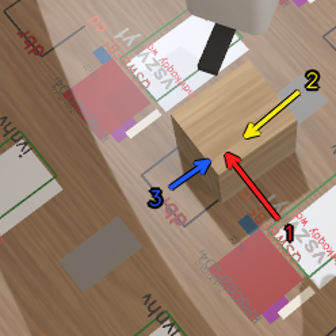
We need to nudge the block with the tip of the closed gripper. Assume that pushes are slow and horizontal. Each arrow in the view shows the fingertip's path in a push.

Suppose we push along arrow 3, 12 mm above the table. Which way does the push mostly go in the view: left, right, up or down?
right

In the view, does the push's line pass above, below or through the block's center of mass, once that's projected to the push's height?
Through it

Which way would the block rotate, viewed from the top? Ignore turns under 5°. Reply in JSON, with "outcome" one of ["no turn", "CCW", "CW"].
{"outcome": "no turn"}
